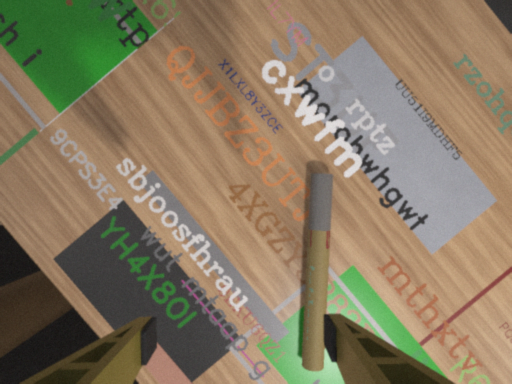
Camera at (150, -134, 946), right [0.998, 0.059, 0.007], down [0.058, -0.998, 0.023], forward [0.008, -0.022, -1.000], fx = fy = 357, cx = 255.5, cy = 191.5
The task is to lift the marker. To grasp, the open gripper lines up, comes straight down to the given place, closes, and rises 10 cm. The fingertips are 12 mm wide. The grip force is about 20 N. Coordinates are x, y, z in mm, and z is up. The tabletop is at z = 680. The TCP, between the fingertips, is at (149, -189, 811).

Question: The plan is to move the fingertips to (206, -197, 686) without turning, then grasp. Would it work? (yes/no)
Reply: yes

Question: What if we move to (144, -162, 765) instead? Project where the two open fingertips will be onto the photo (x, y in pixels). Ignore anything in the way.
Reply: (175, 239) and (299, 237)

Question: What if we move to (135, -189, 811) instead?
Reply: (119, 329) and (286, 327)

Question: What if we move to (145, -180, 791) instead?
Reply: (162, 290) and (307, 287)
